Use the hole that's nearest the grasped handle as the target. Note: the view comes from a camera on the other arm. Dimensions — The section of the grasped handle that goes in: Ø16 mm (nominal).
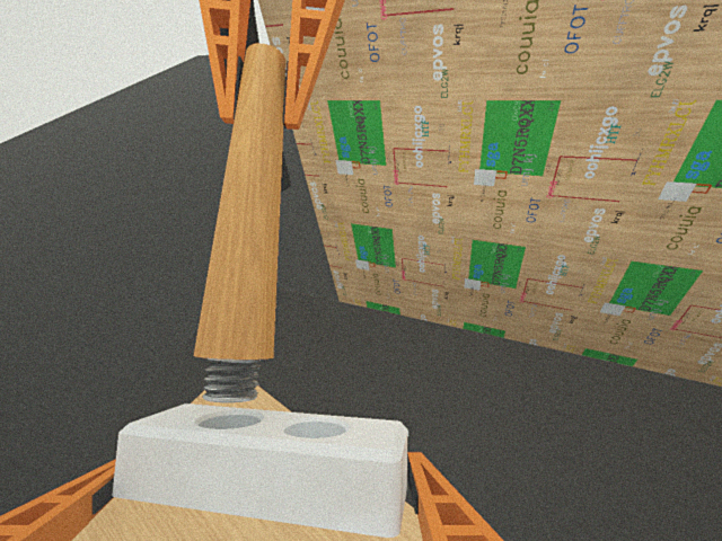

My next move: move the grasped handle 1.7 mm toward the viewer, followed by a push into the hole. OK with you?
Not yet. That move goes the wrong way. Tilt the grasped handle's rear end 2.4 deg toward the viewer, pivoting on its leading end. Shift the grasped handle 1.7 mm away from the viewer. Then push it straight in.
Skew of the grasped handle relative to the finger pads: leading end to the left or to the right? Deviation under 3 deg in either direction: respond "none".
none
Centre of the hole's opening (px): (230, 418)
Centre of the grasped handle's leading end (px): (230, 398)
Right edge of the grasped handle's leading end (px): (255, 397)
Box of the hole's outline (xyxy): [198, 411, 260, 428]
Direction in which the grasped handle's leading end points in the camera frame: [-0.04, 0.98, -0.18]
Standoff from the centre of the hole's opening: 6.4 mm
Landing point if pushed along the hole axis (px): (228, 420)
